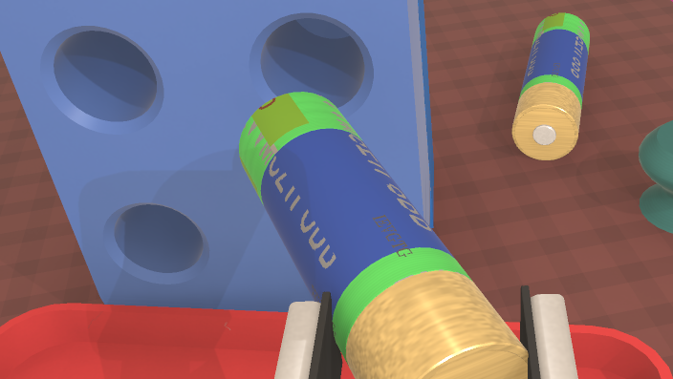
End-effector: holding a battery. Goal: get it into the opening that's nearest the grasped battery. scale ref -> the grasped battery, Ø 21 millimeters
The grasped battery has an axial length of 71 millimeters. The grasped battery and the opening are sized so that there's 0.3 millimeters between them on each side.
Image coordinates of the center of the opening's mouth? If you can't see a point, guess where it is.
(311, 71)

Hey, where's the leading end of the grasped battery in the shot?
(292, 141)

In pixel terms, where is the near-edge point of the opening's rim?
(323, 24)

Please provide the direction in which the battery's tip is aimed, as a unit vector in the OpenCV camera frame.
[-0.41, -0.54, 0.74]

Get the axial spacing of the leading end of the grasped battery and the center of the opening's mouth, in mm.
19

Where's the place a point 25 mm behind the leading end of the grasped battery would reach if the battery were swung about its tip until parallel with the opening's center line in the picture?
(271, 222)

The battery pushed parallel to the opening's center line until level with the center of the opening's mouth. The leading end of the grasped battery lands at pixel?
(305, 92)

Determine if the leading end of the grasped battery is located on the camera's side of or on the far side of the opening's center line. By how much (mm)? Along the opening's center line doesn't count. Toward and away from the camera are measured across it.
5 mm to the far side

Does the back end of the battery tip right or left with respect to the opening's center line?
Right

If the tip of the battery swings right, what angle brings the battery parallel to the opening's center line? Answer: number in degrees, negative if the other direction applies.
25

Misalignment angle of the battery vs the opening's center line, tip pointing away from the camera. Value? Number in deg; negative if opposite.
9

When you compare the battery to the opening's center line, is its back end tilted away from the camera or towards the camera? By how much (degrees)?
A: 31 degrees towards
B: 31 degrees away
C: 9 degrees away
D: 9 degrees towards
D
